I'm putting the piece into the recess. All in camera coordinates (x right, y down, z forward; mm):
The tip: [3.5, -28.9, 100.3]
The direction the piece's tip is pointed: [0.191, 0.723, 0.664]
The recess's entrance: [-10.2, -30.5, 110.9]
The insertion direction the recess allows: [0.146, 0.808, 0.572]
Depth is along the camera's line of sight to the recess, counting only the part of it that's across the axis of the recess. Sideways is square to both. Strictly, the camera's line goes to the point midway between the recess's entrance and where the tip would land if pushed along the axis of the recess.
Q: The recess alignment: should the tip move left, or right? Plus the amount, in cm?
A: left, 1.33 cm
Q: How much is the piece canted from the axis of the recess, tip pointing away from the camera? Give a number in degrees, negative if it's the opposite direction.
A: 7
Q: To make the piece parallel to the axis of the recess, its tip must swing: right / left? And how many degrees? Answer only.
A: left, 3 deg
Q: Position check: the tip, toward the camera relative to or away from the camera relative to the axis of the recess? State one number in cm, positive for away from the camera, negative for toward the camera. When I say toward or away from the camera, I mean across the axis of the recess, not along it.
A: -1.08
